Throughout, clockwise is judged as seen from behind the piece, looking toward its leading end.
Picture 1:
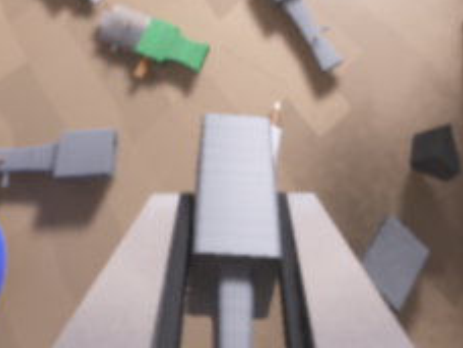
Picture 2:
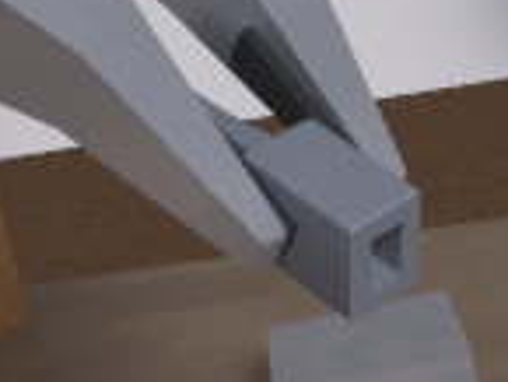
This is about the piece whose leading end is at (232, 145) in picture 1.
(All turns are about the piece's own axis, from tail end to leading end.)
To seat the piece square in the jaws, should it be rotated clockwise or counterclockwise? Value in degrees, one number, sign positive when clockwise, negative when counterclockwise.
-6
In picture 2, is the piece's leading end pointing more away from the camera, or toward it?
Toward
